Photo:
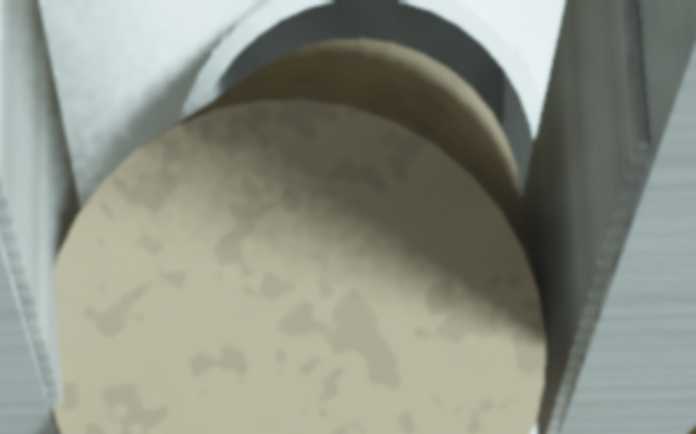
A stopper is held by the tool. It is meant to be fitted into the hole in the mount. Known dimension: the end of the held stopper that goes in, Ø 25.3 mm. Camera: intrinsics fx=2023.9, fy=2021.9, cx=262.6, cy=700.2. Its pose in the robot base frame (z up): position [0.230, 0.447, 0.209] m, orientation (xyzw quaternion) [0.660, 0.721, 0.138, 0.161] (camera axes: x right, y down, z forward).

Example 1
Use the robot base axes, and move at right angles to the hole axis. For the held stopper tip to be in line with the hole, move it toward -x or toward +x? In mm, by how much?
-x, 1.1 mm
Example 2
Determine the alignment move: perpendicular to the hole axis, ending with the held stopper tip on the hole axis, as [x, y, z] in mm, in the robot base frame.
[-1.1, 0.6, 0.0]
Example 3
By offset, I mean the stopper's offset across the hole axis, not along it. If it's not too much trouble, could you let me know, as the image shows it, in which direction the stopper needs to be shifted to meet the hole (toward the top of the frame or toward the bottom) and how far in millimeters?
Toward the top of the frame, 1.0 mm
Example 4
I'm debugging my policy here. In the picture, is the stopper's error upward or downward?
Downward
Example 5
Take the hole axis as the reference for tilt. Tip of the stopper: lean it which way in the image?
Left
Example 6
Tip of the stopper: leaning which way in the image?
Right
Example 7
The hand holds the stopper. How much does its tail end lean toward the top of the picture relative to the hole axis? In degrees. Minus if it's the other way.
0
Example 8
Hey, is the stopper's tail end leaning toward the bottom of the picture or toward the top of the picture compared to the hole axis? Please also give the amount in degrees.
0°
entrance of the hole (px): (362, 179)
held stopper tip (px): (352, 214)
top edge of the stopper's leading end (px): (355, 39)
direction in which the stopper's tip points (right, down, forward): [0.12, -0.41, 0.90]
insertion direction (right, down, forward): [0.05, -0.41, 0.91]
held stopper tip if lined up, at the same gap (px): (362, 200)
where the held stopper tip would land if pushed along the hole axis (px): (353, 192)
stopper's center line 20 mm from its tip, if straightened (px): (348, 276)
